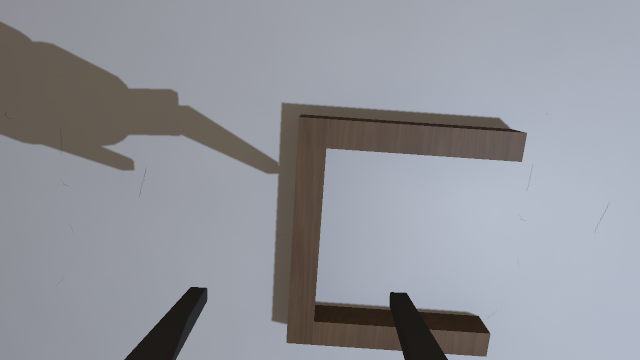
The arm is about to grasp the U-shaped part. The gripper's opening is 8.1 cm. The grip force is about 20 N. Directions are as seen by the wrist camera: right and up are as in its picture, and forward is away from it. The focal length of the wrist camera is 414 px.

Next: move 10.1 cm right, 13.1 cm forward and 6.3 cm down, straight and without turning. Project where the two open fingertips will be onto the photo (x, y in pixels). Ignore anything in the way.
(387, 329) and (494, 332)

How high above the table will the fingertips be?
0.5 cm

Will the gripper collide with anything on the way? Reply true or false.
true

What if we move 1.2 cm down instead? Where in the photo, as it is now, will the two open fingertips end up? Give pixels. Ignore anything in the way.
(207, 319) and (389, 324)

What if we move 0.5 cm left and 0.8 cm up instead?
(196, 275) and (378, 279)
